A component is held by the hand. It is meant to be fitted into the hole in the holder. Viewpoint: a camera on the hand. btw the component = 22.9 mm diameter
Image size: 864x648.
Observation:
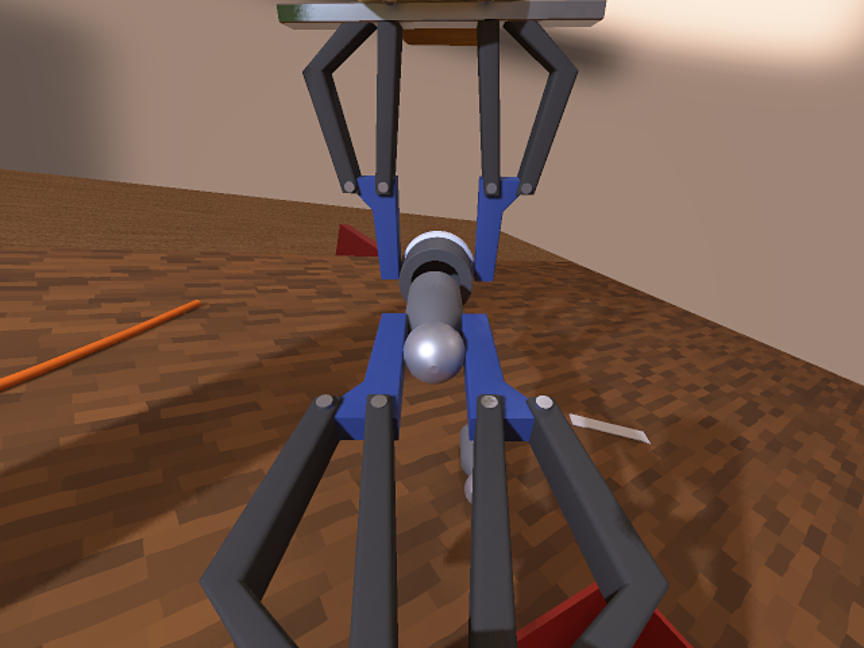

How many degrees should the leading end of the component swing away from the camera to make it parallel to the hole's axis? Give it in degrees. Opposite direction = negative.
-3.0

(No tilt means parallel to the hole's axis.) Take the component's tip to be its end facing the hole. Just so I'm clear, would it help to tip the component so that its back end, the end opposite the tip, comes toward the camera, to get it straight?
No

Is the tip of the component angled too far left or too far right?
Too far left

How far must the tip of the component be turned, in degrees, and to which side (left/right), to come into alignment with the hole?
2.5 degrees, right

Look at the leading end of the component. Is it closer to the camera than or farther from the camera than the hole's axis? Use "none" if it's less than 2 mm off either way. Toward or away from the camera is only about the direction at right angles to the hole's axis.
none
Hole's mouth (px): (435, 284)
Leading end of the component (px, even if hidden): (434, 295)
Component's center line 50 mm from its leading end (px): (434, 353)
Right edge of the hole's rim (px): (460, 287)
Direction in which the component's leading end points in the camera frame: [0.01, -0.45, 0.90]
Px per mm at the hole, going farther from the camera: 2.0
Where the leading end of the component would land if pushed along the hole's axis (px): (435, 284)
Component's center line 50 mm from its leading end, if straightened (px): (426, 359)
